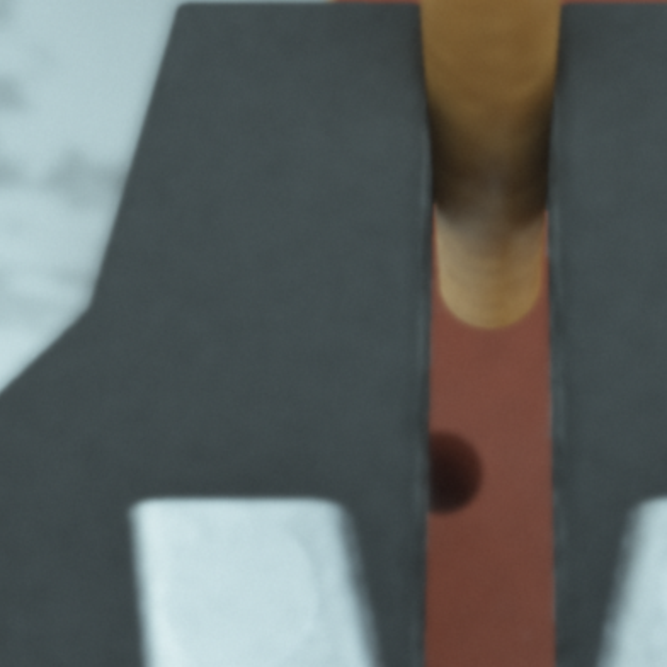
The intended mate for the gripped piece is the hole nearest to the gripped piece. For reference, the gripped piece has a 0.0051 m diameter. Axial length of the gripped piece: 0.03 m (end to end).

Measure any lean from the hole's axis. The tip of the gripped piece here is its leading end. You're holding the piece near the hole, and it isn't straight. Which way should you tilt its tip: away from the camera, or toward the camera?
toward

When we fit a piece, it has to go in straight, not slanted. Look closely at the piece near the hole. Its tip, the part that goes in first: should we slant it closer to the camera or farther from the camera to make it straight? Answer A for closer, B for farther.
A

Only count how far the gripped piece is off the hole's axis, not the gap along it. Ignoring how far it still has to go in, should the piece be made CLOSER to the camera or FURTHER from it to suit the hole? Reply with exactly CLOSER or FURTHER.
FURTHER

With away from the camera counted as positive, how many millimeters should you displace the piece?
0.7 mm

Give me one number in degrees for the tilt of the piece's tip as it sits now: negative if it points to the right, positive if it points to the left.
-6°

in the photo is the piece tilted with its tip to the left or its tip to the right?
right
